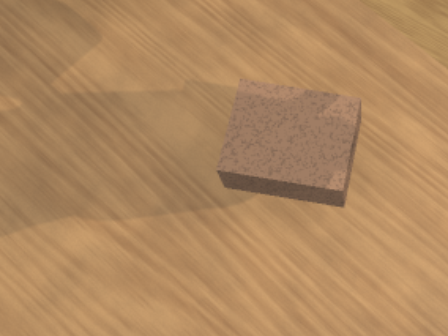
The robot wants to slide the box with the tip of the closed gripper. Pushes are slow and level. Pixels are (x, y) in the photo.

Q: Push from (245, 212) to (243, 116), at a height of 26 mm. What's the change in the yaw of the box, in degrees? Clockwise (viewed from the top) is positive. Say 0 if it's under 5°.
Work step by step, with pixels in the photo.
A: In the photo, it goes mostly up.
The center of mass is at (292, 143). Projected to the push's height, it's at (291, 138).
The push's line passes left of the center of mass.
Pushing up, left of the center of mass, turns it clockwise.
Answer: 51
